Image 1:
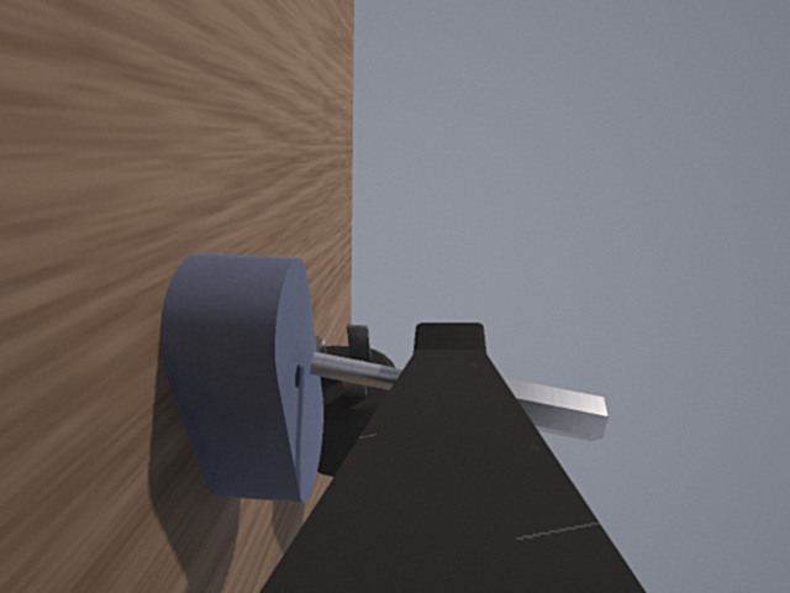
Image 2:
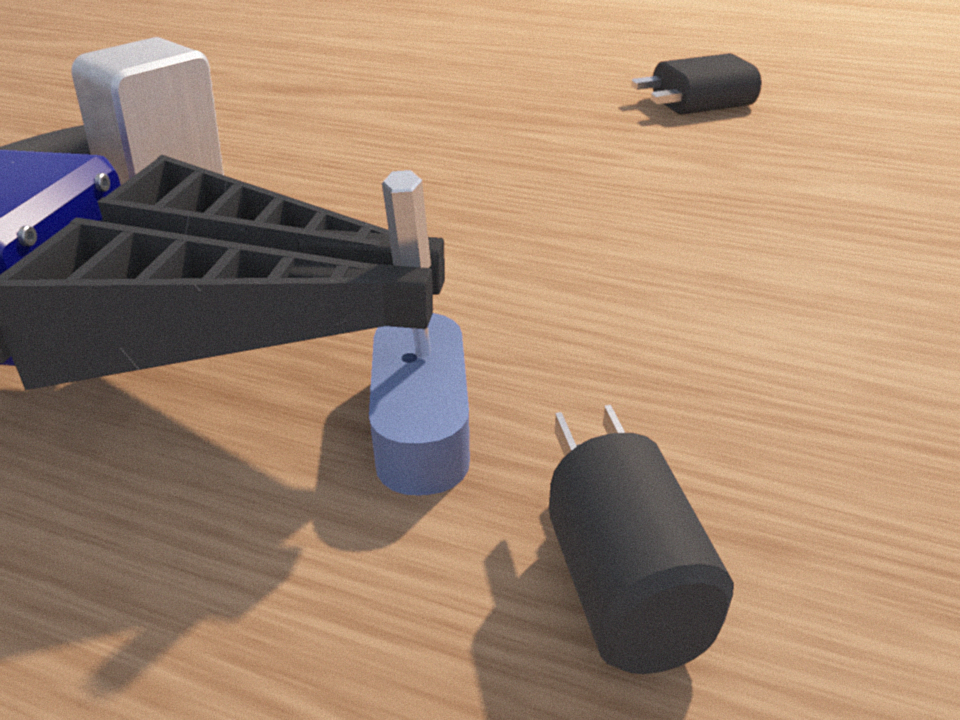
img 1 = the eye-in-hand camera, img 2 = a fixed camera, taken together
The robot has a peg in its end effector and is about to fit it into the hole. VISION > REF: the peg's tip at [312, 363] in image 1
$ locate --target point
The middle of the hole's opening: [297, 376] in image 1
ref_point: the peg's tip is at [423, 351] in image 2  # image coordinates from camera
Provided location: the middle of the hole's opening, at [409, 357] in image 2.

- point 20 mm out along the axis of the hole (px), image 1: [403, 382]
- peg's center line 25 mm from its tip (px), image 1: [438, 388]
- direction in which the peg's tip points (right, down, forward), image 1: [-0.98, -0.20, -0.01]
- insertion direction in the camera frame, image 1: [-1.00, -0.05, 0.07]
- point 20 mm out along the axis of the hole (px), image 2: [404, 298]
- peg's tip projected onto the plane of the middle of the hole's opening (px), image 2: [423, 357]
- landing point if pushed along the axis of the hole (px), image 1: [302, 362]
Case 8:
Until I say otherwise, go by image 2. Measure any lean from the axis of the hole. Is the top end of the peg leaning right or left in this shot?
Left.
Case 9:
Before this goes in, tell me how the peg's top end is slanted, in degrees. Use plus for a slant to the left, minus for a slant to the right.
+2°
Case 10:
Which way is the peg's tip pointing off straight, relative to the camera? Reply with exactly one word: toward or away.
away
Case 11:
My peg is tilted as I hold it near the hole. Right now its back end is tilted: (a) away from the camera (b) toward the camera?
b
